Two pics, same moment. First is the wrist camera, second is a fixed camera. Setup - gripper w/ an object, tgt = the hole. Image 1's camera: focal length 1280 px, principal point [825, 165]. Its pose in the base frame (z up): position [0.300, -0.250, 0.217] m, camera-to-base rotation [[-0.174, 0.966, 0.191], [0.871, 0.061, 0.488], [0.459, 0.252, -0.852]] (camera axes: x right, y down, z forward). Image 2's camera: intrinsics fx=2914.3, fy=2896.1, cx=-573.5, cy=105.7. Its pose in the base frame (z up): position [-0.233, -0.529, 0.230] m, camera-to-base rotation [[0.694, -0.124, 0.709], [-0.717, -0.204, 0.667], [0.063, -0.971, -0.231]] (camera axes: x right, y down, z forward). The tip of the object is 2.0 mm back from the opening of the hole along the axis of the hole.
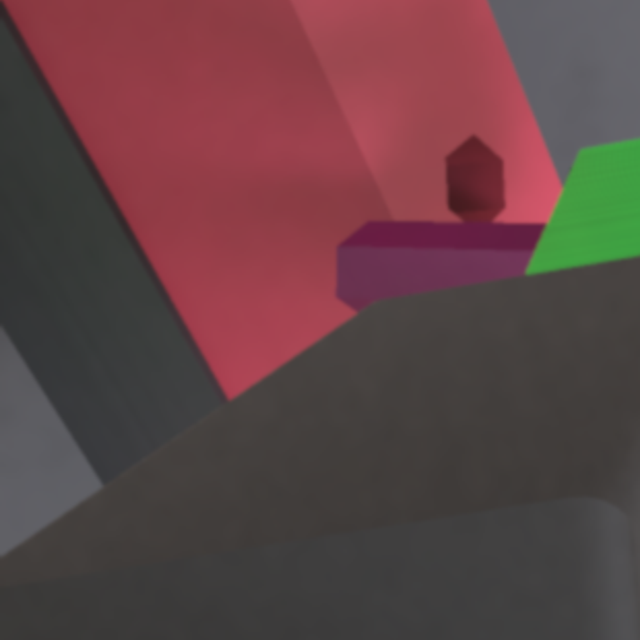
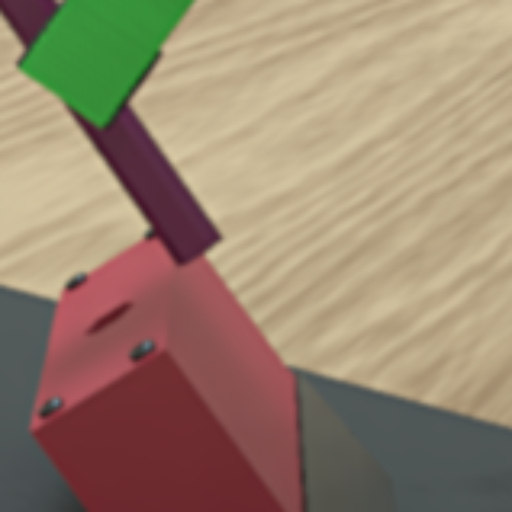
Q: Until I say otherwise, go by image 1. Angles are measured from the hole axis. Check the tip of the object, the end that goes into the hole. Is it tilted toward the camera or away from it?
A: Toward the camera

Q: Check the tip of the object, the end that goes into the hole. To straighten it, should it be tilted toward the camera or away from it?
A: Away from it

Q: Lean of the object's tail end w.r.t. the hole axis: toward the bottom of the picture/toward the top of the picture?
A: down

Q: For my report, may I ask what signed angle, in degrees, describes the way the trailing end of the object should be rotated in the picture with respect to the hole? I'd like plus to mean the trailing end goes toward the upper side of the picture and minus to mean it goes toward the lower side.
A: +5°

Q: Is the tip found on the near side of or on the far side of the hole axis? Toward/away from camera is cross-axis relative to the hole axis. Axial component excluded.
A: near side

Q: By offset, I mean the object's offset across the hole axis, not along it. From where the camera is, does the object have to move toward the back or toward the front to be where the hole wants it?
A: back

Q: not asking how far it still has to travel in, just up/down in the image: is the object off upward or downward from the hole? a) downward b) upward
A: a
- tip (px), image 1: [367, 269]
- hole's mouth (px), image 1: [476, 183]
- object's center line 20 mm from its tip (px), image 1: [498, 274]
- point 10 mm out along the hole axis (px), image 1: [532, 178]
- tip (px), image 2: [201, 252]
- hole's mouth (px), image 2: [109, 318]
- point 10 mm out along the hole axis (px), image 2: [83, 283]
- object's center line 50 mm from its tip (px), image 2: [74, 72]
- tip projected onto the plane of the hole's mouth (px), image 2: [206, 259]
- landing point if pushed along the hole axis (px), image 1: [356, 270]

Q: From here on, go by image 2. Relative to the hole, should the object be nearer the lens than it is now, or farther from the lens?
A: Farther

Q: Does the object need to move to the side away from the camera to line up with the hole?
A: Yes
